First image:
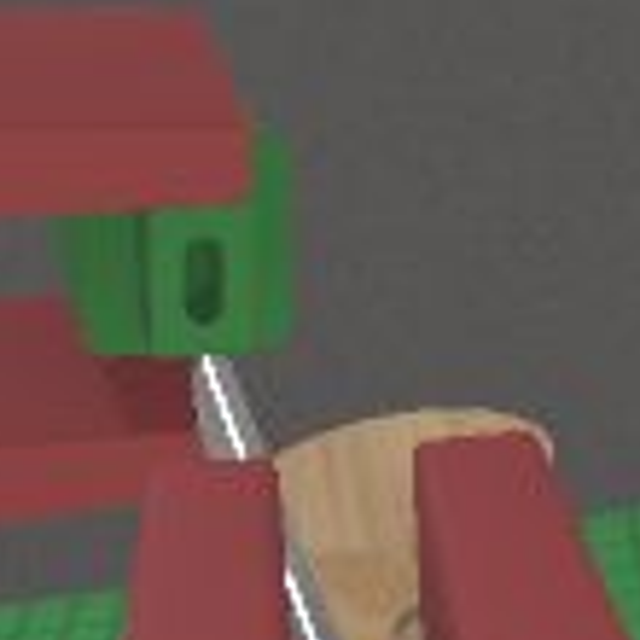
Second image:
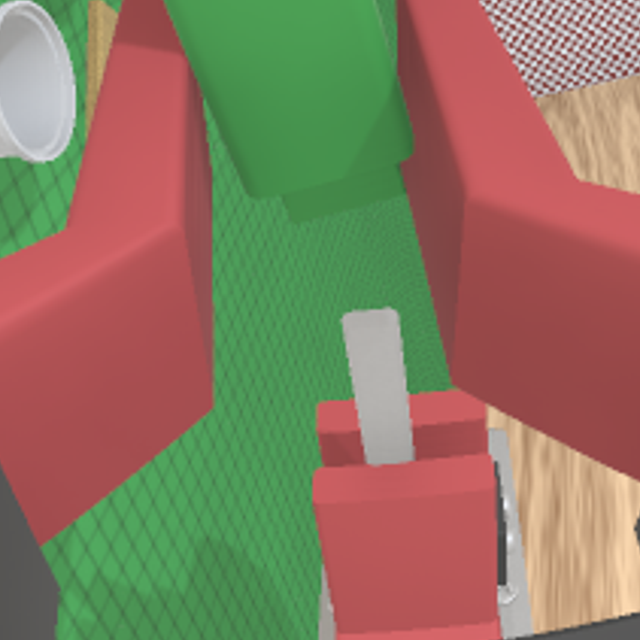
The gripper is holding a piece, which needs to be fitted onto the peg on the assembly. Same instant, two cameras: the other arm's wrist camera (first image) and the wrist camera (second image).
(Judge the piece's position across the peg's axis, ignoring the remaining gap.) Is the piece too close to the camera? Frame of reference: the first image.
No.

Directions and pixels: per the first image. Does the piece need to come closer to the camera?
Yes.

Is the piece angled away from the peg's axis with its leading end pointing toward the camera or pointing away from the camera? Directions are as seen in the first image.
toward

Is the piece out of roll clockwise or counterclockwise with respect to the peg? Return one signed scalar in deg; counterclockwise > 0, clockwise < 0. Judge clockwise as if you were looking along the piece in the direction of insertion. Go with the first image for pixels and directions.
+5.8

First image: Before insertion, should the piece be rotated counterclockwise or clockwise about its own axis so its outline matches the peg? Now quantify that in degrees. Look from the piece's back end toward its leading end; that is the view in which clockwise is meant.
clockwise, 5.8°

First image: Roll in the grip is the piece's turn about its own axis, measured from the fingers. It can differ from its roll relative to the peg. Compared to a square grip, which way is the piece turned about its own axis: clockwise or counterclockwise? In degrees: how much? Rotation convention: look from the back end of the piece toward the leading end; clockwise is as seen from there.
clockwise, 0.1°

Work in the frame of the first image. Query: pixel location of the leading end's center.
(204, 281)

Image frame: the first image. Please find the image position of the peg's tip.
(214, 398)

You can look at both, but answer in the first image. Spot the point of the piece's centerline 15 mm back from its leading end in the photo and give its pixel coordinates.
(173, 226)

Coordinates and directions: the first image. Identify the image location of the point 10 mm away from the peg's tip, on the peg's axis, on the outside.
(188, 327)

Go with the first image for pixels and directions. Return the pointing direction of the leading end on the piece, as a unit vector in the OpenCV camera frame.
[0.18, 0.22, -0.96]

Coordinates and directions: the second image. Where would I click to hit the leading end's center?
(345, 185)

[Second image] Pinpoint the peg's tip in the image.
(369, 318)

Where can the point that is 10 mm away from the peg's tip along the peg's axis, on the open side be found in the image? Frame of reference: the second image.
(360, 257)

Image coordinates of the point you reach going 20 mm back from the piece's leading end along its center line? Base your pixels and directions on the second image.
(287, 25)

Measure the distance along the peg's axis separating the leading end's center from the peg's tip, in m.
0.018 m

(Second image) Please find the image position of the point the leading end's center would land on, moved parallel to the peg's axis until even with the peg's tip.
(363, 302)

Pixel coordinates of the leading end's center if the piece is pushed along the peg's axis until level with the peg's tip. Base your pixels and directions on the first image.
(253, 400)
